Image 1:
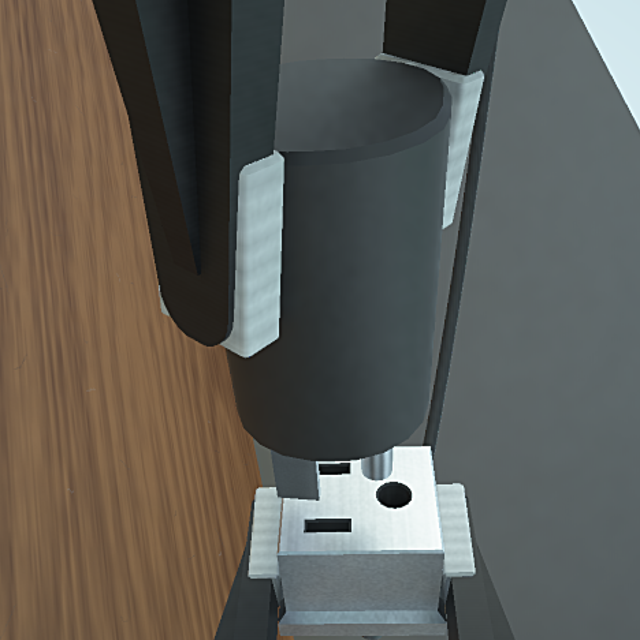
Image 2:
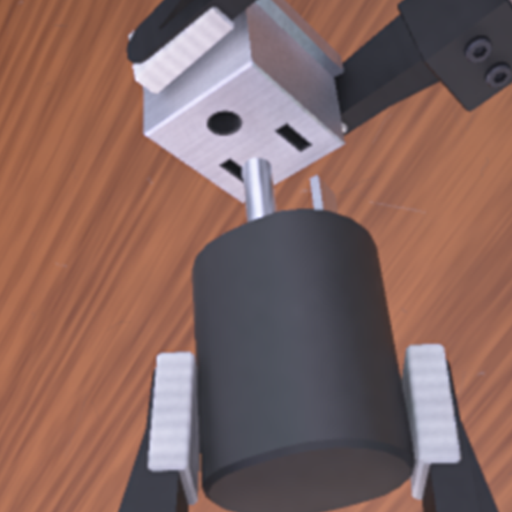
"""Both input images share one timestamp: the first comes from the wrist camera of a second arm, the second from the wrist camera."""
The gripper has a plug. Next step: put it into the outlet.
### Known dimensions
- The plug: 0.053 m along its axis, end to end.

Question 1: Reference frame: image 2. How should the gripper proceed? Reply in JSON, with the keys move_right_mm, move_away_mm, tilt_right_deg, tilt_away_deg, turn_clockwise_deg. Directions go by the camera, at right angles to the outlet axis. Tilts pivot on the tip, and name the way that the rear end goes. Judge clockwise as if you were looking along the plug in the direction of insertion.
{"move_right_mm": -4.0, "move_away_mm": -0.8, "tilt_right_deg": 0, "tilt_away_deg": 0, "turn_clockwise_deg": -7}
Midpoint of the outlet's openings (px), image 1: (358, 495)
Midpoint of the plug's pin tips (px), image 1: (338, 469)
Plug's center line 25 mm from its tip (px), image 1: (332, 334)
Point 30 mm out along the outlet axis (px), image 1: (355, 349)
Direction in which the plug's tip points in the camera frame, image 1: [0.06, 0.71, 0.70]
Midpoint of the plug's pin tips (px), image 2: (275, 183)
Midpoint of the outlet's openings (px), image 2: (246, 140)
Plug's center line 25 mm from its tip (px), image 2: (289, 310)
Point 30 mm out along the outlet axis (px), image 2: (260, 286)
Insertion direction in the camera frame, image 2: [-0.08, -0.86, 0.51]
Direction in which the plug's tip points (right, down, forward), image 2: [-0.08, -0.86, 0.51]
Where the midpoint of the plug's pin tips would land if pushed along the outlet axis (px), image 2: (270, 141)
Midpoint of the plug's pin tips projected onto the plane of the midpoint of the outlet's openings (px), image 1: (340, 508)
